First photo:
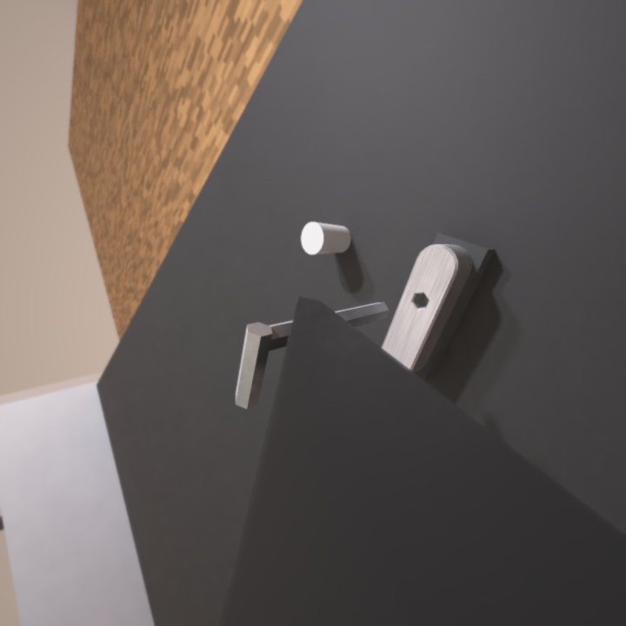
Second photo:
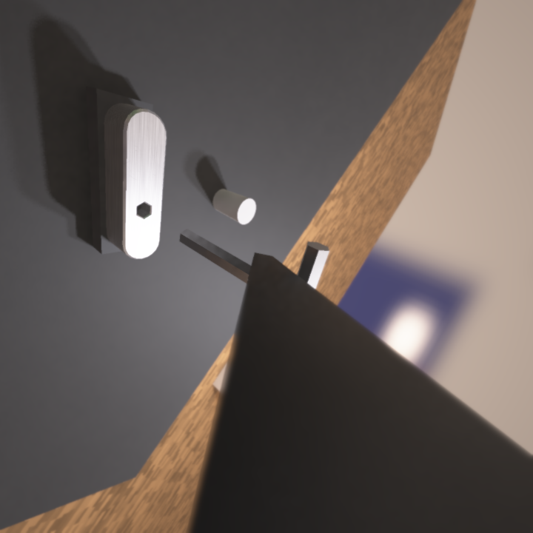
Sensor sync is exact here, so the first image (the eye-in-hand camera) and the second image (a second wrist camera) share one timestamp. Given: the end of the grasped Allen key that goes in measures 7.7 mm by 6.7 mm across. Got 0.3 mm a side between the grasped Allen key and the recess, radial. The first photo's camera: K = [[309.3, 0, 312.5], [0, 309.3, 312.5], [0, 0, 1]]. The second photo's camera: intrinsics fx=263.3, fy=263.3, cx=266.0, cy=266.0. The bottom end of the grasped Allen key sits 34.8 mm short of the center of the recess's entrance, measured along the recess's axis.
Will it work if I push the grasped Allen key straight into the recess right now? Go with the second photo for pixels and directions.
Yes. It's lined up and straight, so guide it straight in.

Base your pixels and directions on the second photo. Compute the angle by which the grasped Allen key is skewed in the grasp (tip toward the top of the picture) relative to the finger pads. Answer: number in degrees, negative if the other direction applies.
0
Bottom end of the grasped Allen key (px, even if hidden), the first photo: (381, 310)
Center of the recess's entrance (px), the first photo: (420, 301)
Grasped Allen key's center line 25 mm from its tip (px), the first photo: (343, 319)
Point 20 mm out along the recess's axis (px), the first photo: (399, 306)
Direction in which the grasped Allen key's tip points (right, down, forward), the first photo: [0.71, -0.14, 0.69]
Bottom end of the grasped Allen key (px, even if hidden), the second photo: (185, 236)
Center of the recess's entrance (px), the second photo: (144, 210)
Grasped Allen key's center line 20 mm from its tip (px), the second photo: (214, 253)
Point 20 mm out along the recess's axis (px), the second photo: (166, 224)
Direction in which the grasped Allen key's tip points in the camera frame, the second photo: [-0.77, -0.43, 0.48]
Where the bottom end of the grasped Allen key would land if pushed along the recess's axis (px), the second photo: (144, 211)
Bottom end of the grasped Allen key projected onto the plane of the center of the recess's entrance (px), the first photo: (420, 300)
